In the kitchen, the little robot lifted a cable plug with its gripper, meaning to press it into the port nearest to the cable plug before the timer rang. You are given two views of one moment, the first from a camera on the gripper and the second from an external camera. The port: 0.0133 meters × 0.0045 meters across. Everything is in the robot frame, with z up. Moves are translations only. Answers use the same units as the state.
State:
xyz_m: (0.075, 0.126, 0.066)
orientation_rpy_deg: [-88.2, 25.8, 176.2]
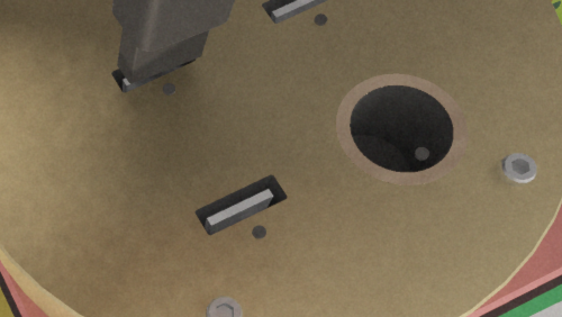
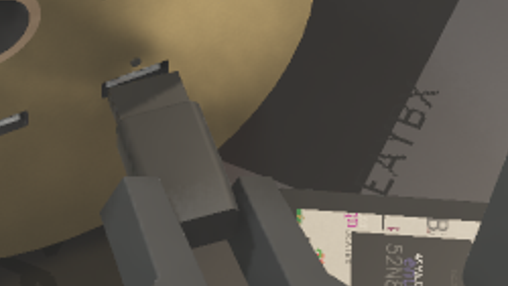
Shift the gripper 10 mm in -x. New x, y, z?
(0.065, 0.126, 0.066)
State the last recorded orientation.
[-88.2, 25.8, 176.2]
